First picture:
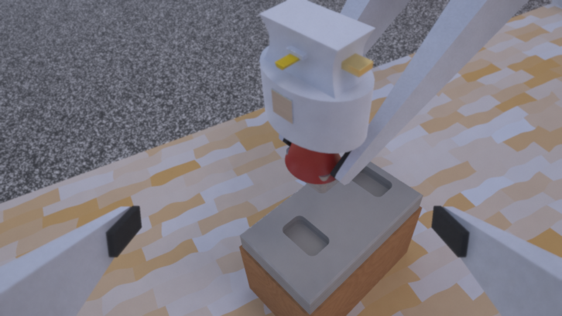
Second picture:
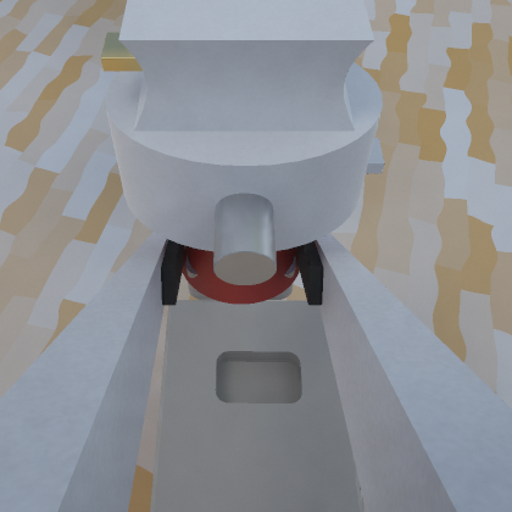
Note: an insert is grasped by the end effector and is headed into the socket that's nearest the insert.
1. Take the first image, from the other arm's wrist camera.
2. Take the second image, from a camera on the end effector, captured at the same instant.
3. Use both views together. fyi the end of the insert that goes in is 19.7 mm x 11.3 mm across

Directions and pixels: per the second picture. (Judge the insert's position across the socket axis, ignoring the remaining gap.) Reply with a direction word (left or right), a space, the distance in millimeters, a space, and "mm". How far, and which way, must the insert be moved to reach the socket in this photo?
right 5.2 mm

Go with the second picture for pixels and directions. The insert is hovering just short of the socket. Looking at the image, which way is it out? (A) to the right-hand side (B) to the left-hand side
B

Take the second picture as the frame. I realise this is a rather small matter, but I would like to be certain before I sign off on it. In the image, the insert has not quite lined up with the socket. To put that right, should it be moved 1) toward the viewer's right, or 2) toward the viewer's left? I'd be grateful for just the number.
1
